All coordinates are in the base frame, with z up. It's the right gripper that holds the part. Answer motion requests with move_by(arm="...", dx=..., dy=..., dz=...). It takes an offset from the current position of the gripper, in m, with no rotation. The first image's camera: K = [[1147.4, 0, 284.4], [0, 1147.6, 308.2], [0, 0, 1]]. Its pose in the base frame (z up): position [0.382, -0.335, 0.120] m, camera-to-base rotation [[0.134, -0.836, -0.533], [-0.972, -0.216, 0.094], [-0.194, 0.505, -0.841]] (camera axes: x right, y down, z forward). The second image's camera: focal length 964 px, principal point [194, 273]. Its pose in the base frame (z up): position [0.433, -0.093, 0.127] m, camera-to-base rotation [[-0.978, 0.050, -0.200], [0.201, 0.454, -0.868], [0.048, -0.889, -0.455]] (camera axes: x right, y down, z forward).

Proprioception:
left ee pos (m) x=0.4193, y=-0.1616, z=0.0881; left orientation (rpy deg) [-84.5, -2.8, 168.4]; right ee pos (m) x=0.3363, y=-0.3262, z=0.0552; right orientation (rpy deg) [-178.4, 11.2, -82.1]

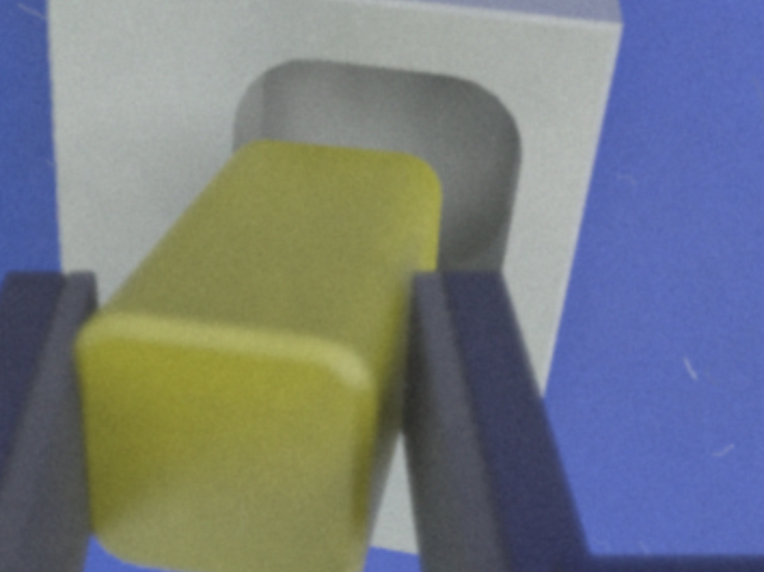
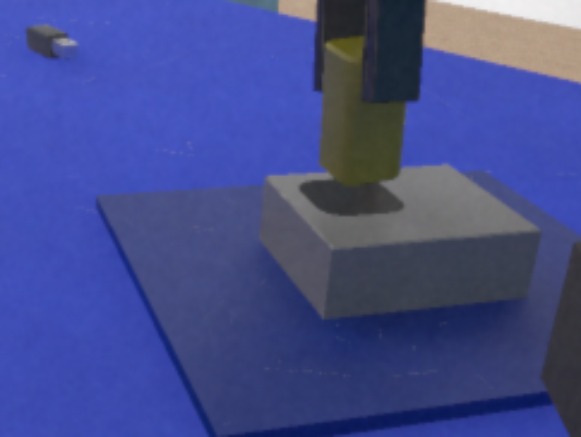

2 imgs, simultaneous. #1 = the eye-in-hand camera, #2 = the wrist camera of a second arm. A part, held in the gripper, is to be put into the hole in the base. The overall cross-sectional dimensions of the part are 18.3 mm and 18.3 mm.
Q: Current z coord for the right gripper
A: 0.0552
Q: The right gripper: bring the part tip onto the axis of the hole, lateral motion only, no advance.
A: move_by(arm="right", dx=0.0005, dy=-0.0021, dz=0.0000)
